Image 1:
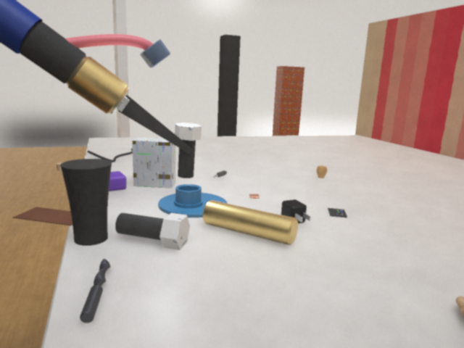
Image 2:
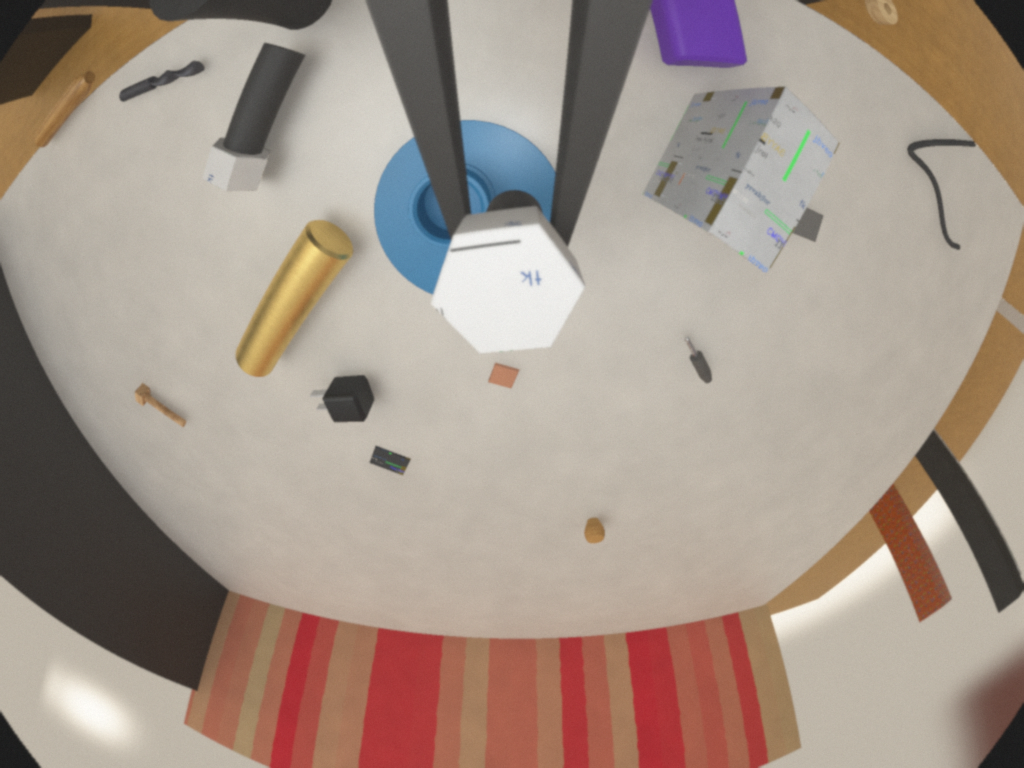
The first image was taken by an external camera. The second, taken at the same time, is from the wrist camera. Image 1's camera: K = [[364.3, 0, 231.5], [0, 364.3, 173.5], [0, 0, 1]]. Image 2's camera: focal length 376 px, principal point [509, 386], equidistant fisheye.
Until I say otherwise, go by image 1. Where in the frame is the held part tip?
[185, 176]
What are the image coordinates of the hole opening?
[188, 187]
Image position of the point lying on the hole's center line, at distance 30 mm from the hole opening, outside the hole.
[188, 167]
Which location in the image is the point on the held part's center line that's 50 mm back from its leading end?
[187, 143]
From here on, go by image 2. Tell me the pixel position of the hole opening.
[447, 210]
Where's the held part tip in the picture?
[514, 216]
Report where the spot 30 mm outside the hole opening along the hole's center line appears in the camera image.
[435, 224]
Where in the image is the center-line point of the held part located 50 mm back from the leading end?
[510, 255]
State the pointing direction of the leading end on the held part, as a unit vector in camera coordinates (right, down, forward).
[0.04, -0.64, 0.76]
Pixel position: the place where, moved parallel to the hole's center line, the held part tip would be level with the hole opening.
[514, 212]
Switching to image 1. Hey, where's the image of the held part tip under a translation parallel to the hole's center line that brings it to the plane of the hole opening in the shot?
[185, 181]
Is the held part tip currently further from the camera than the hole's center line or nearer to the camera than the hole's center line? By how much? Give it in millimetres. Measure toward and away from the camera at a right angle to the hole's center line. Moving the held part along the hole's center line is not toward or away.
Further, 29.9 mm
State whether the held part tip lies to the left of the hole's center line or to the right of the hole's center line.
Left
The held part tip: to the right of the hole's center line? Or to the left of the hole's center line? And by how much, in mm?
Left, 4.6 mm
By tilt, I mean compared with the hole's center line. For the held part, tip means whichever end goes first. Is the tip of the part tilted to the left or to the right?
The tip is tilted to the left.
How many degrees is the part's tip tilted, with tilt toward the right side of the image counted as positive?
-2.5°
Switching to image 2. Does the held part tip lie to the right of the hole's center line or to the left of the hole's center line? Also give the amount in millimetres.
Right, 30.2 mm
